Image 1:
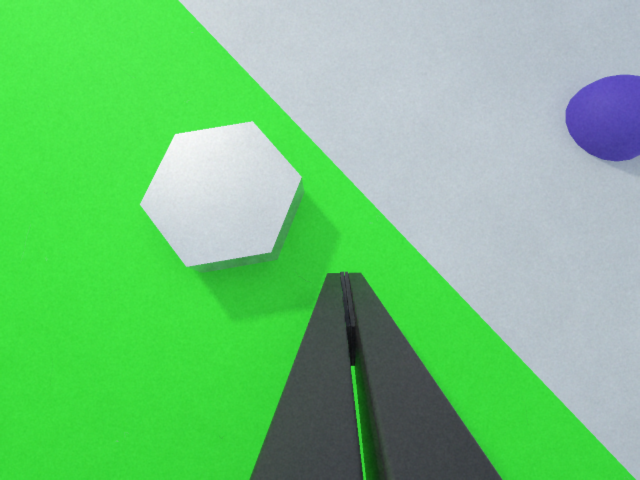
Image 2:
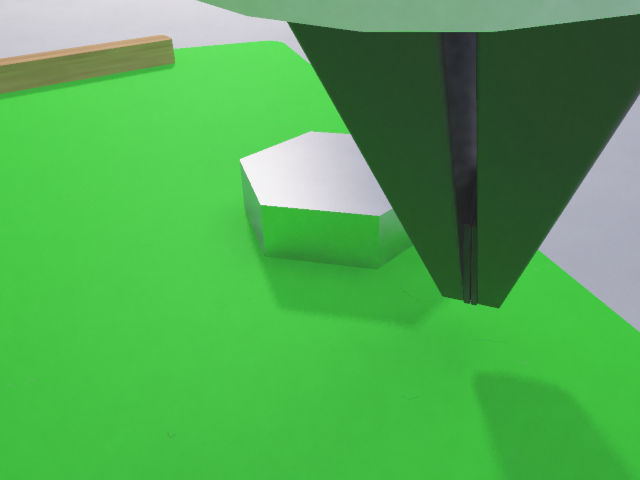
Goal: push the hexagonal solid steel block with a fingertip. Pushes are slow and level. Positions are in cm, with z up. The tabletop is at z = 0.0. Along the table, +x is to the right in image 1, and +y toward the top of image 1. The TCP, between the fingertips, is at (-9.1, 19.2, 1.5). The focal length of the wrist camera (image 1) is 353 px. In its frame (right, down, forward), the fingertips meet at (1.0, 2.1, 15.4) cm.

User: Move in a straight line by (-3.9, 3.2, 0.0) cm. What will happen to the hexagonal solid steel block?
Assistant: It slides along with almost no turn.
